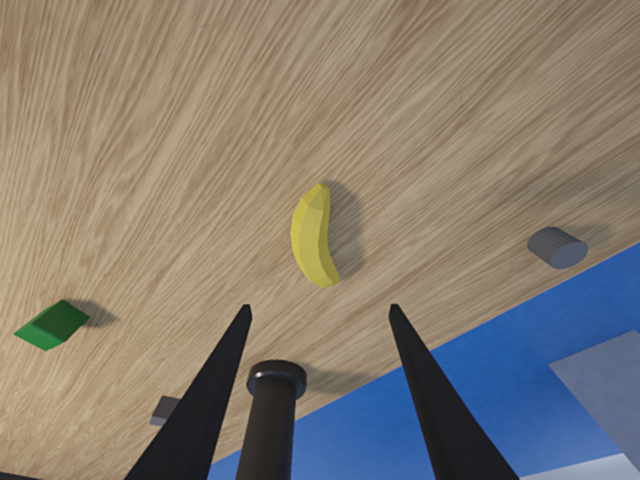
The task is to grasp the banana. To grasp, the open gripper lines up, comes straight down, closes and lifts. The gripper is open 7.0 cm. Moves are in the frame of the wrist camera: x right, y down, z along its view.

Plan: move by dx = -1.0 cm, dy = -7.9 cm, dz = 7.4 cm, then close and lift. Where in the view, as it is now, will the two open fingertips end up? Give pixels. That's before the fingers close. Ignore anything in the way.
(265, 187) and (350, 186)

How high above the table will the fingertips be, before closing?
1.3 cm

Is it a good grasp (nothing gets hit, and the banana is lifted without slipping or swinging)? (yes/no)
no

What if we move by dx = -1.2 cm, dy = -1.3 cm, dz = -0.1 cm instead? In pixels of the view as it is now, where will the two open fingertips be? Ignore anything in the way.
(226, 284) and (366, 283)

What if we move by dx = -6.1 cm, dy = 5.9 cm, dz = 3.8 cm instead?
(176, 381) and (281, 381)

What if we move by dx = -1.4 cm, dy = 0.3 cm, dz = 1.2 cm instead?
(233, 309) and (358, 309)
